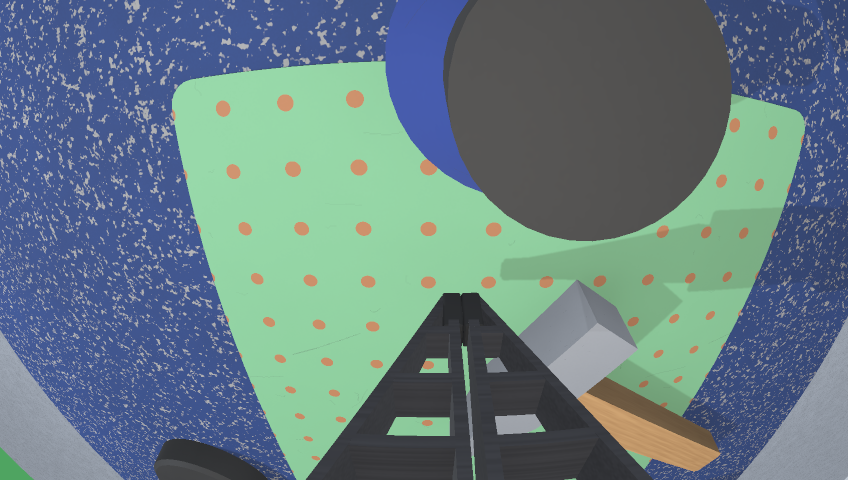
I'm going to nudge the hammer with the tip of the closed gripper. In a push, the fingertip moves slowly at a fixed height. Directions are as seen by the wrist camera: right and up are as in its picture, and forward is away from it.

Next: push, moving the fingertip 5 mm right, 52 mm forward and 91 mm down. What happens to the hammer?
It slides, and turns counterclockwise by about 10° (seen from above).

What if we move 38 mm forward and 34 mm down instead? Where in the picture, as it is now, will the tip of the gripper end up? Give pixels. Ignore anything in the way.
[451, 366]

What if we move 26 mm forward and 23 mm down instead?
[454, 349]

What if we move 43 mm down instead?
[458, 421]
